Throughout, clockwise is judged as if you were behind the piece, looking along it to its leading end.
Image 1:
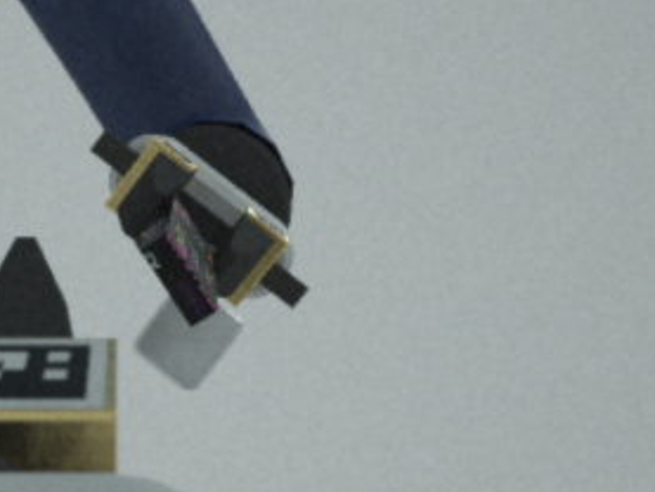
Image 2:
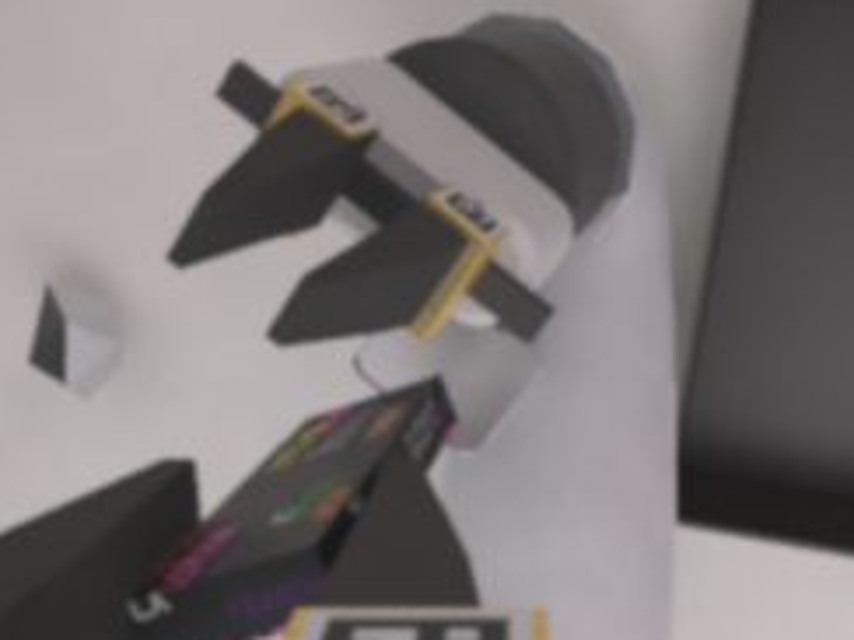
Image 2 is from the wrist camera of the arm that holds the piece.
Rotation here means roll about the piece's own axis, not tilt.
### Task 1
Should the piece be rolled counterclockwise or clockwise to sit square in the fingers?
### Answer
clockwise

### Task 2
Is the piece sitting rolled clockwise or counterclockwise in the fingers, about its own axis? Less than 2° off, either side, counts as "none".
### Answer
counterclockwise
